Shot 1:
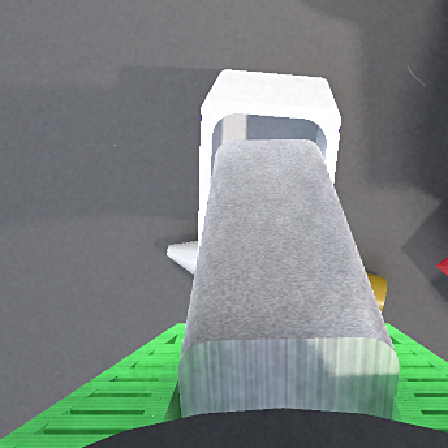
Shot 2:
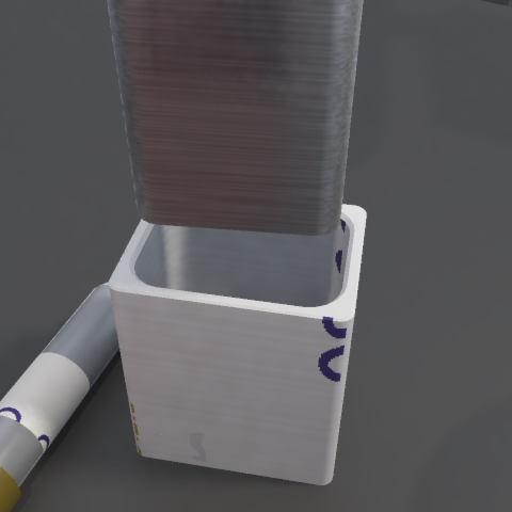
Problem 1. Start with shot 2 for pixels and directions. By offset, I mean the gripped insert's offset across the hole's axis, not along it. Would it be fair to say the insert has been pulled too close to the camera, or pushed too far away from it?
pulled

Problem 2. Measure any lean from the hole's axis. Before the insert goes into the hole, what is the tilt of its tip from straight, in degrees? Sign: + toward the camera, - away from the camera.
-2.5°

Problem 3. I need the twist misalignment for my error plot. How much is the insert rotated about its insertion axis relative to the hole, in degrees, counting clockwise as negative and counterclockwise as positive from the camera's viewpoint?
4.6°
